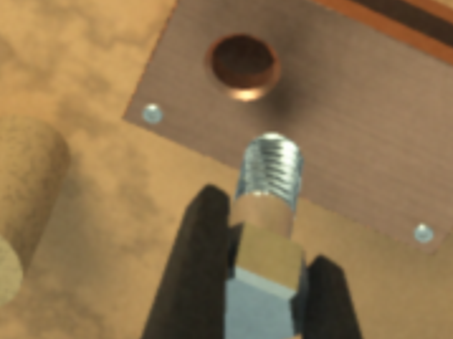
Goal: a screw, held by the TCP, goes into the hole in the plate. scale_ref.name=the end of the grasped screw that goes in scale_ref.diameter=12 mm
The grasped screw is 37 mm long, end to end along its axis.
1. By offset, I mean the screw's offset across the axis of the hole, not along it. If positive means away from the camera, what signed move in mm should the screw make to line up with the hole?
-13 mm

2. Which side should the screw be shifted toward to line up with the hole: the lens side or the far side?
the lens side

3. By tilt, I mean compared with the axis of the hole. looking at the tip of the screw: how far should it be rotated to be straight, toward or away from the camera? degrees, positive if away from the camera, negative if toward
+7°

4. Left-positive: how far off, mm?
-10 mm

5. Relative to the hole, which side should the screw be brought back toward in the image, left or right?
Left

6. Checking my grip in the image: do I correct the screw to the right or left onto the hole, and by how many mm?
Left, 10 mm
